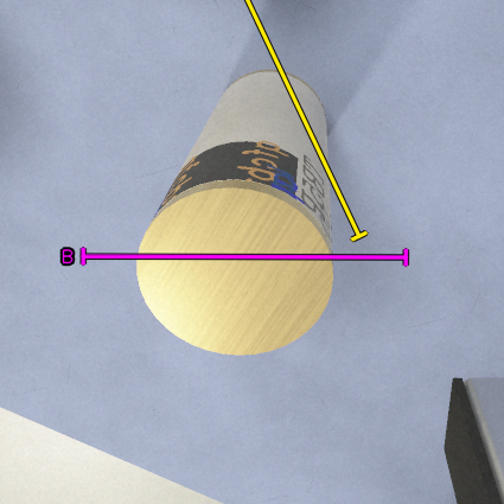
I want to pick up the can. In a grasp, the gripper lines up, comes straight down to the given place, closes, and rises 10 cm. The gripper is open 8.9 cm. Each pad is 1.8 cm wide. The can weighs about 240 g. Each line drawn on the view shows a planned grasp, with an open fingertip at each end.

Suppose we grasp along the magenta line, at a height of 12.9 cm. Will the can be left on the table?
No.
